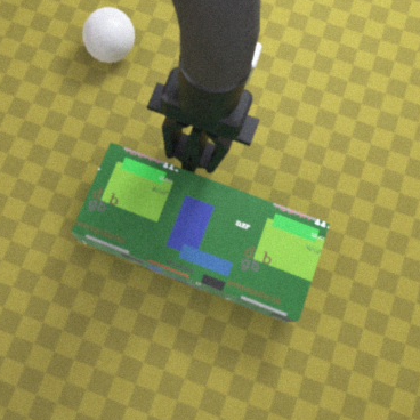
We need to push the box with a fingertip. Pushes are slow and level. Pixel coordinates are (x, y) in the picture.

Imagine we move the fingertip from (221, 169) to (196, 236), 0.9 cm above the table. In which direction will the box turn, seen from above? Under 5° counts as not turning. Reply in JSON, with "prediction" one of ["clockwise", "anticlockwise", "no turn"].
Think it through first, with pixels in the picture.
In the picture, it goes mostly down.
The center of mass is at (198, 232).
The push's line passes through the center of mass.
Pushing down, through the center of mass, slides it with almost no turn.
Answer: {"prediction": "no turn"}
